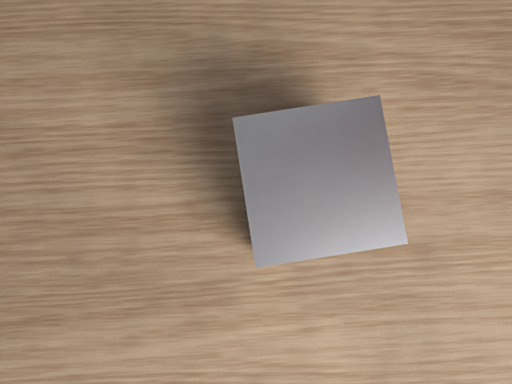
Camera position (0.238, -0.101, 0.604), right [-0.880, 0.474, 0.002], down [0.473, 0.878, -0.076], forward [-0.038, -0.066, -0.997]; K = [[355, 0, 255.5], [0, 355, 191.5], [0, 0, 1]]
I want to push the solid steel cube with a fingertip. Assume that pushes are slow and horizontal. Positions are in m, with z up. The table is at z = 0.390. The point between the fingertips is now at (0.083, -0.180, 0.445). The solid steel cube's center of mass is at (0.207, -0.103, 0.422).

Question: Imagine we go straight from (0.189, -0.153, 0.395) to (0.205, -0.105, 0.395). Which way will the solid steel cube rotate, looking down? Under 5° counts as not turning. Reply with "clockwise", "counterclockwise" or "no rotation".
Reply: no rotation
